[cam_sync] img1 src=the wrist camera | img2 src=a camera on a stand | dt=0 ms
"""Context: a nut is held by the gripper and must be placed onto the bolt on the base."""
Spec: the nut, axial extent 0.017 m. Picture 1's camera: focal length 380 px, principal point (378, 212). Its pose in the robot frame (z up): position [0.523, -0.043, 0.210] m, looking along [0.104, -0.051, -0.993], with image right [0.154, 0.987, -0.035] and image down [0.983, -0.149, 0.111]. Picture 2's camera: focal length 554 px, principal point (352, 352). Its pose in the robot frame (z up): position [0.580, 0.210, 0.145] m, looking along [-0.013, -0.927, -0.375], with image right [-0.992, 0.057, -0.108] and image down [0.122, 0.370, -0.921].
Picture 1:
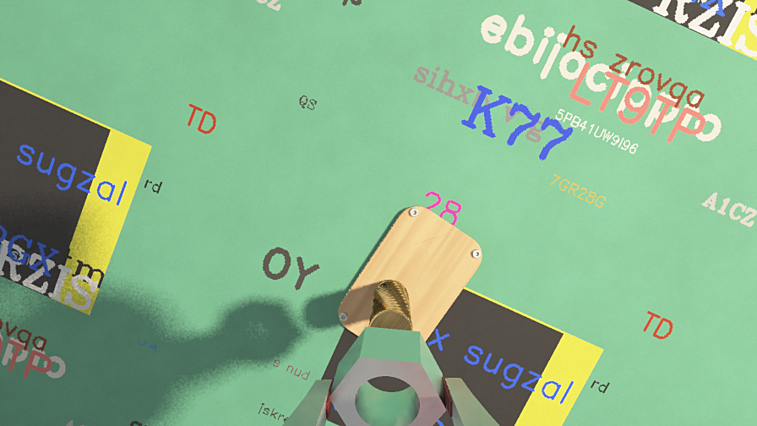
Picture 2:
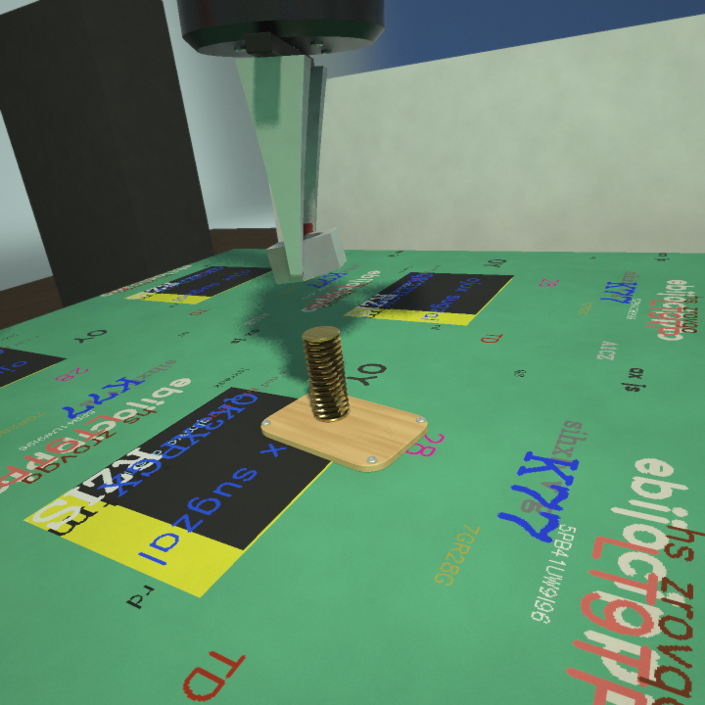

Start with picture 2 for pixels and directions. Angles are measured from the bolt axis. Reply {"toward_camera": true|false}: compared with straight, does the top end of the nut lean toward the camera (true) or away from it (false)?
{"toward_camera": false}

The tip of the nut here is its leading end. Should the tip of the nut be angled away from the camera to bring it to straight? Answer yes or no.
yes
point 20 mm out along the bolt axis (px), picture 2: (315, 294)
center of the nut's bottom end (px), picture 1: (390, 368)
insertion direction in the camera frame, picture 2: [0.11, 0.92, 0.37]
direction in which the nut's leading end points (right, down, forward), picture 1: [0.08, -0.27, 0.96]
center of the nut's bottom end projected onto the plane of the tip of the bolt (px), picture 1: (390, 331)
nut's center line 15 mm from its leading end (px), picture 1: (387, 399)
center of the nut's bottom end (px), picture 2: (312, 272)
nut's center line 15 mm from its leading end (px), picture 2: (303, 242)
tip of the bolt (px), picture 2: (320, 332)
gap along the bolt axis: 30.9 mm
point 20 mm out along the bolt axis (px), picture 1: (390, 353)
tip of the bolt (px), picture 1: (390, 331)

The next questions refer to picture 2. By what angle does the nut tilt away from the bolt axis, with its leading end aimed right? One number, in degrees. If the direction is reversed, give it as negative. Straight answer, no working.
8

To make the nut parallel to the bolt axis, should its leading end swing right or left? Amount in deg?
left, 8°
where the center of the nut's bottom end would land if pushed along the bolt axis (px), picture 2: (320, 332)

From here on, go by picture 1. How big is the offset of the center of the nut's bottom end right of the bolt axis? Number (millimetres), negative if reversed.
-0.1
